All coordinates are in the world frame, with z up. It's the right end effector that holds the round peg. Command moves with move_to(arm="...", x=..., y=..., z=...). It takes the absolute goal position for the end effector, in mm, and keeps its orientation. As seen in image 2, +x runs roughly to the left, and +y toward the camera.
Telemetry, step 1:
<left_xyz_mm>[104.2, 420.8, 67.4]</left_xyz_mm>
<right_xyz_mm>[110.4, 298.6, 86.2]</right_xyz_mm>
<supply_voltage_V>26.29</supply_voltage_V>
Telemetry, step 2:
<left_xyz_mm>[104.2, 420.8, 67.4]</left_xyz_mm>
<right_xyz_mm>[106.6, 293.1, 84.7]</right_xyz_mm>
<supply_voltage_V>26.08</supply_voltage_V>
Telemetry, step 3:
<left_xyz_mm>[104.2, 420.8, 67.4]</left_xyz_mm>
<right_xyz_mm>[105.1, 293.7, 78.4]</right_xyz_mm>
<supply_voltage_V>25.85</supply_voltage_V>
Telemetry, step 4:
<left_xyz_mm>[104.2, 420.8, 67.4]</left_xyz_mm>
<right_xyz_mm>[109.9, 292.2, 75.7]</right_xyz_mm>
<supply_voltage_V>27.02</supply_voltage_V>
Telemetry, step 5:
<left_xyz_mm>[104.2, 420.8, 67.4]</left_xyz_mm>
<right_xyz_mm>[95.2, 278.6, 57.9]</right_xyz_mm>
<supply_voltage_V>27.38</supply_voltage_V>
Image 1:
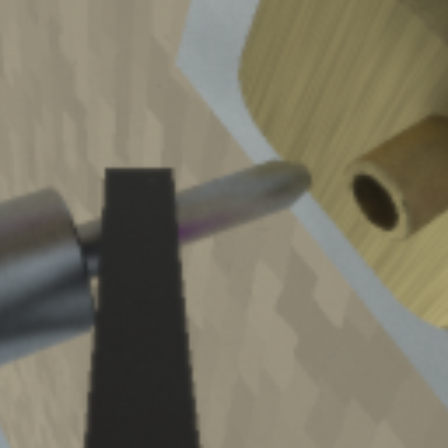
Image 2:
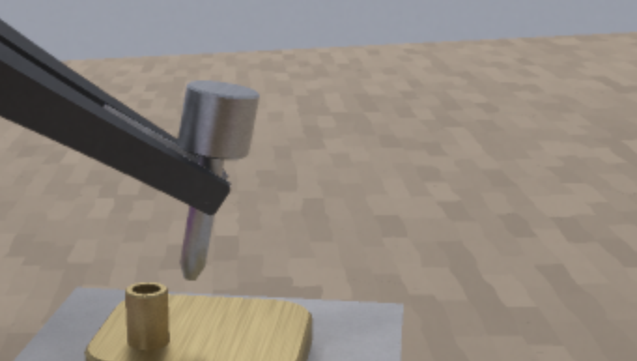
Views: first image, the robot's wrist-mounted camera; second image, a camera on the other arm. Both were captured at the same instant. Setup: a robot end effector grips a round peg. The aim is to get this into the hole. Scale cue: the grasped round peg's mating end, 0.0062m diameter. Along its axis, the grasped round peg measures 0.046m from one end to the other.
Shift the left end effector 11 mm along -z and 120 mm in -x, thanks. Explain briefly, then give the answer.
Now at [104.2, 420.8, 67.4]
Move by [-120.0, 0.0, -11.0]
x: 104.2 - 120.0 = -15.8
y: 420.8 + 0.0 = 420.8
z: 67.4 - 11.0 = 56.4
Answer: move_to(arm="left", x=-15.8, y=420.8, z=56.4)
